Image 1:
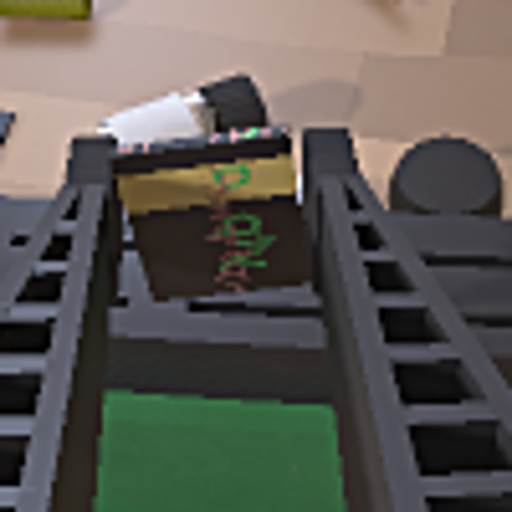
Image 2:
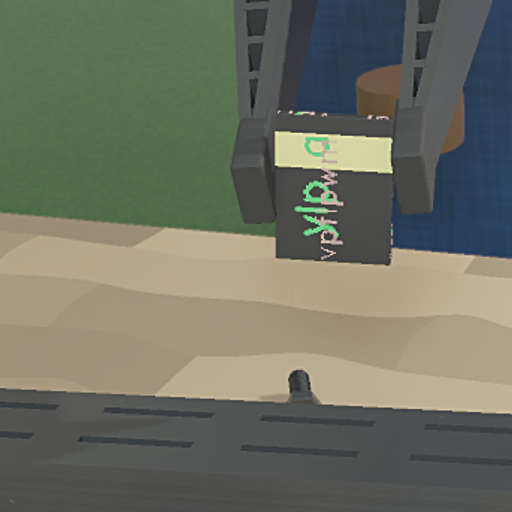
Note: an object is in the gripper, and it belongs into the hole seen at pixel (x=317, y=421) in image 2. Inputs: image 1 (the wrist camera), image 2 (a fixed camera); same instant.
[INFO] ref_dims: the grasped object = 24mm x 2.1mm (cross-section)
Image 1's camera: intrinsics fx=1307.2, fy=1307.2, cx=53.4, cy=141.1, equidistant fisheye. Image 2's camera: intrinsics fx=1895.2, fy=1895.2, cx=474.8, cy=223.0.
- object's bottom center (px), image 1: x=232, y=288
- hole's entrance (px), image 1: x=255, y=309
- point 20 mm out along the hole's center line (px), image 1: x=251, y=236
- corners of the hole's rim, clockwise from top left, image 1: x=187, y=300, x=326, y=307, x=325, y=319, x=185, y=311
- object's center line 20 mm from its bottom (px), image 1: x=212, y=200
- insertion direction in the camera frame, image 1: [0.15, 0.70, 0.70]
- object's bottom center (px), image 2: x=333, y=260
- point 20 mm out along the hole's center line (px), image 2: x=309, y=332
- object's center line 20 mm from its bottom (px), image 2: x=334, y=170
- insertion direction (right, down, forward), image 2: [0.05, 0.93, 0.37]
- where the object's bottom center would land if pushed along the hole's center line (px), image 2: x=344, y=383
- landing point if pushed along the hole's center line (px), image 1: x=240, y=393
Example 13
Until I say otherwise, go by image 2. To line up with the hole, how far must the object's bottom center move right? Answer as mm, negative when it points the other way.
-6.3
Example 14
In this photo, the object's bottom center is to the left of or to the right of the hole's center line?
right
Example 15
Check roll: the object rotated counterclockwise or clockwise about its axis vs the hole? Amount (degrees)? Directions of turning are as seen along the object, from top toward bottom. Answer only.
8° counterclockwise
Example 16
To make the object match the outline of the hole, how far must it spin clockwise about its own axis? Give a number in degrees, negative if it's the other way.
8
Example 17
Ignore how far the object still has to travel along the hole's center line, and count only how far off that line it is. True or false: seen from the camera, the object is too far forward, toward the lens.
False
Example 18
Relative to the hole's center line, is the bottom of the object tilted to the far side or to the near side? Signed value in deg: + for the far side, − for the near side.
1
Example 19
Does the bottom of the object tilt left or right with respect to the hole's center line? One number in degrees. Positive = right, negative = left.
-5
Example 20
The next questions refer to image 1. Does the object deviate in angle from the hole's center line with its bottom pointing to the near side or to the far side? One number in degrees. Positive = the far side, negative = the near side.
0
